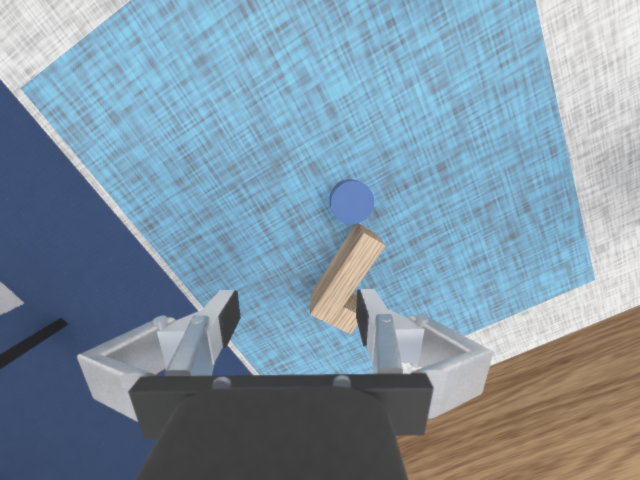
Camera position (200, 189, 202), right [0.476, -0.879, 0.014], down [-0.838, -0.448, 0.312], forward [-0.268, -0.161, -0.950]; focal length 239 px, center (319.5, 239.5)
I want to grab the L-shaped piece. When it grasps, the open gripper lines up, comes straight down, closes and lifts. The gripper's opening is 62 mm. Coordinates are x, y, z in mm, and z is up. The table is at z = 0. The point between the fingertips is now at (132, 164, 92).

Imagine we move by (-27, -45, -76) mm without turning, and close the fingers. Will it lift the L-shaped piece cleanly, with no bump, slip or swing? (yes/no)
yes

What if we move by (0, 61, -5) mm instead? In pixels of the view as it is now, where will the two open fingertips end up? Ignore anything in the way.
(128, 249) and (251, 249)

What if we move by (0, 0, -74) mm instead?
(266, 253) and (342, 252)

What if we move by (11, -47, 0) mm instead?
(326, 322) and (439, 321)

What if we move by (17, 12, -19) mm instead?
(241, 254) and (348, 253)

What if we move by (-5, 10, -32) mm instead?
(237, 275) and (332, 275)

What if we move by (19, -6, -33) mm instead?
(275, 256) and (371, 255)

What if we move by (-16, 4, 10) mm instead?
(214, 335) and (336, 334)
